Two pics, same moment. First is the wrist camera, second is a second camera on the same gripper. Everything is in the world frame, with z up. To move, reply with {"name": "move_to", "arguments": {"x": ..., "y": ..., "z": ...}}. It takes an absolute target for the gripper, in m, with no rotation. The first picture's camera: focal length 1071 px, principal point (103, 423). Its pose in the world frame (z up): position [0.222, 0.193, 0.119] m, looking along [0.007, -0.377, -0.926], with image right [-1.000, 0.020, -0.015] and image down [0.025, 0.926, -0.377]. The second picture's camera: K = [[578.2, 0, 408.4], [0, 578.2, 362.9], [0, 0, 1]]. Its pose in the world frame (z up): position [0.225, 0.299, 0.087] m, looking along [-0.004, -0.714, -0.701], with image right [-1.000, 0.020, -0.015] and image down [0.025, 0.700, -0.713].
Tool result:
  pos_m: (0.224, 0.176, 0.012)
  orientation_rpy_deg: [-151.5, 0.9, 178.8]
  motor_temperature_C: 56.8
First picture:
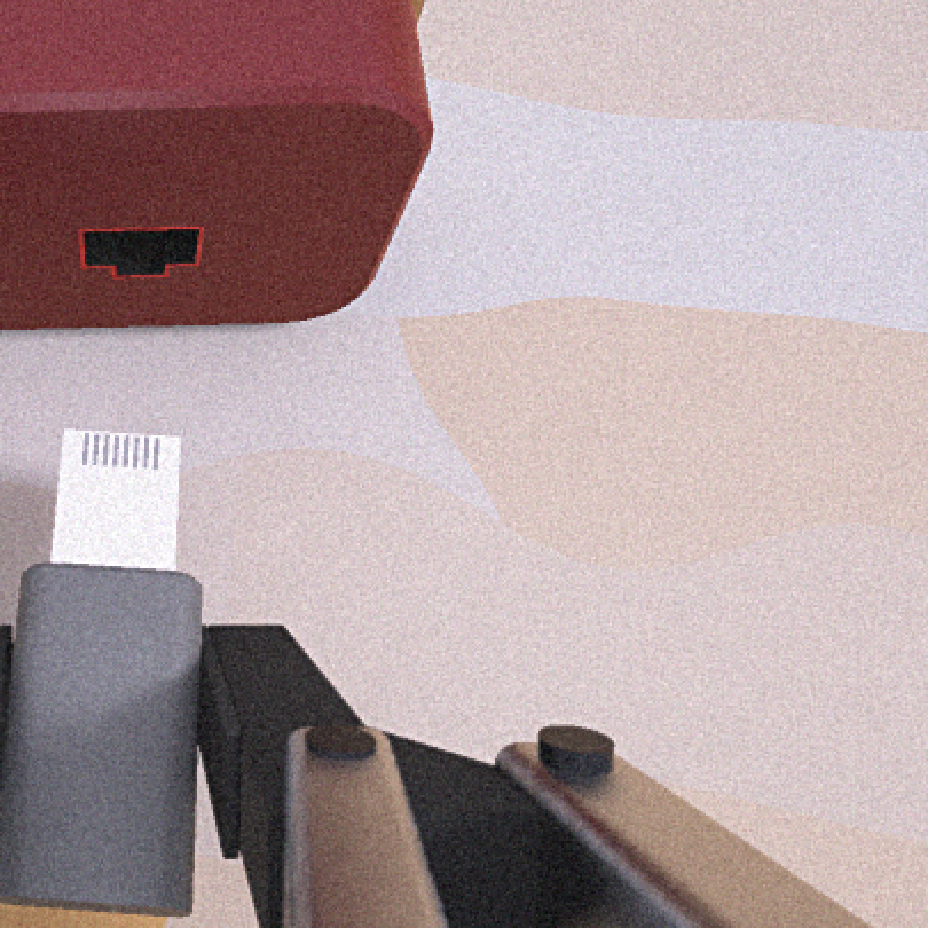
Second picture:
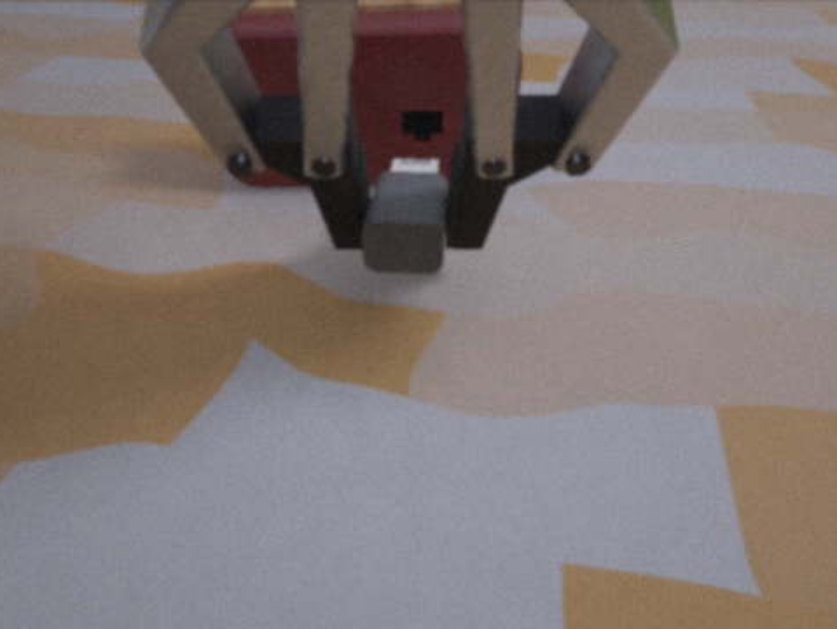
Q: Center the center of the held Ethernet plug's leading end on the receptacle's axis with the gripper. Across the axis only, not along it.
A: {"name": "move_to", "arguments": {"x": 0.221, "y": 0.176, "z": 0.017}}
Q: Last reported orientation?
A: [-151.5, 0.9, 178.8]
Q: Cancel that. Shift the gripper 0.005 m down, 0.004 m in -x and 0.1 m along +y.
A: {"name": "move_to", "arguments": {"x": 0.220, "y": 0.276, "z": 0.007}}
